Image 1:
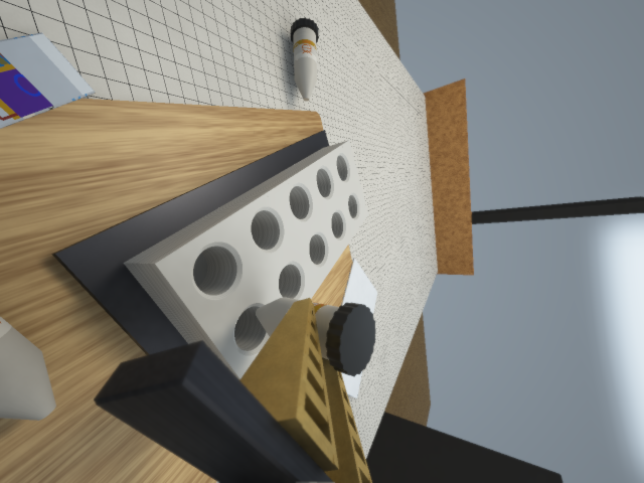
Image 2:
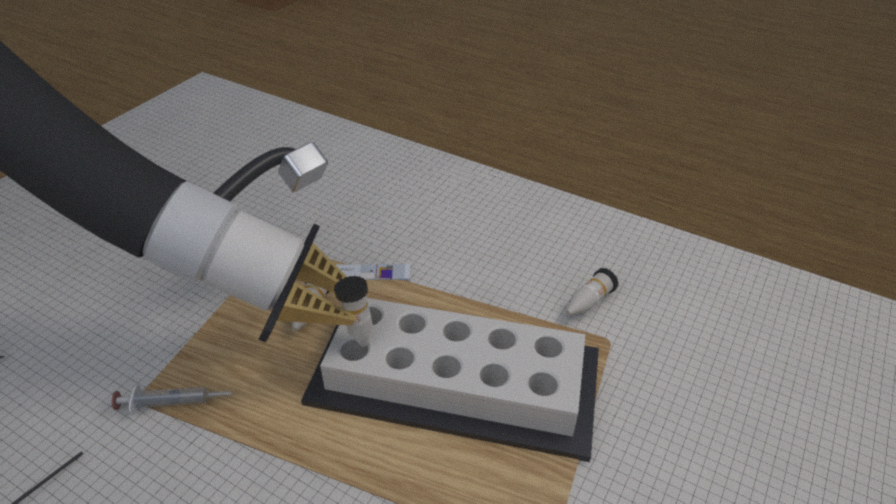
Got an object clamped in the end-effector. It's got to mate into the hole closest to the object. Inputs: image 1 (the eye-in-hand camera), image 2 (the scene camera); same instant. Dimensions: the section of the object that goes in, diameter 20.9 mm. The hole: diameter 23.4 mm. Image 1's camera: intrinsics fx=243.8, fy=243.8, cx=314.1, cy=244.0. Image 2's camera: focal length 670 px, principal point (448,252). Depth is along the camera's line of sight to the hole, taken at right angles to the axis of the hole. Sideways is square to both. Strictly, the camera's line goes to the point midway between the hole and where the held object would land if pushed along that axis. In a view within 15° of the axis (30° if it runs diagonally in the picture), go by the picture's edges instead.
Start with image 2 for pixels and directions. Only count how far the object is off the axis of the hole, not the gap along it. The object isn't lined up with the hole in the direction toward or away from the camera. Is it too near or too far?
Too far
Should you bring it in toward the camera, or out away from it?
In toward the camera
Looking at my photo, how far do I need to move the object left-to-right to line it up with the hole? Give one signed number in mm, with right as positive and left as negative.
-8.5 mm
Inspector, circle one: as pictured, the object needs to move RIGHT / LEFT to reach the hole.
Left
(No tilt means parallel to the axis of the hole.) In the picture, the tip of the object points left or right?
right
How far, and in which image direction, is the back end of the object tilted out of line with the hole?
5° to the left
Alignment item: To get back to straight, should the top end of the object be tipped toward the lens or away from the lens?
The top end should be tipped 6° toward the lens.
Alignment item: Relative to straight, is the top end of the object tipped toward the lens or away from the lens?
The top end is tipped 6° away from the lens.
